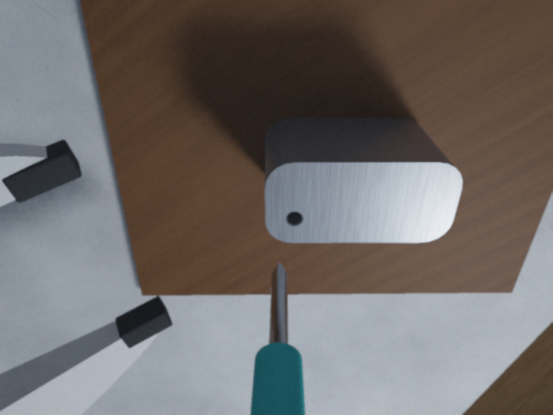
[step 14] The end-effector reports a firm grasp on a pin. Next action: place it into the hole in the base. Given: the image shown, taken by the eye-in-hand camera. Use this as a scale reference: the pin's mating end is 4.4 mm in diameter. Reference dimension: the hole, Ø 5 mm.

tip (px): (279, 263)
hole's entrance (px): (294, 218)
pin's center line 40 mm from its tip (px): (278, 363)
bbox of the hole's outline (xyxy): [286, 212, 302, 225]
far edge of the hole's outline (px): (294, 225)
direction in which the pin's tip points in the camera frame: [0.01, -0.41, 0.91]
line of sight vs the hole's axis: 33 degrees
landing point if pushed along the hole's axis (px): (278, 231)
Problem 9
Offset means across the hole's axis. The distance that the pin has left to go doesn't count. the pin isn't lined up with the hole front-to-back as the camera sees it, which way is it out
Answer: back, away from the camera
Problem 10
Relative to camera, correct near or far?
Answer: Near
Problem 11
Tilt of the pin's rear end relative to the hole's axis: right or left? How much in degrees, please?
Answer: left, 1 degree
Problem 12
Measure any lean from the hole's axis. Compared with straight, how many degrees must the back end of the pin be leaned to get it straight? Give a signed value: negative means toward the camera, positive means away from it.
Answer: +8°
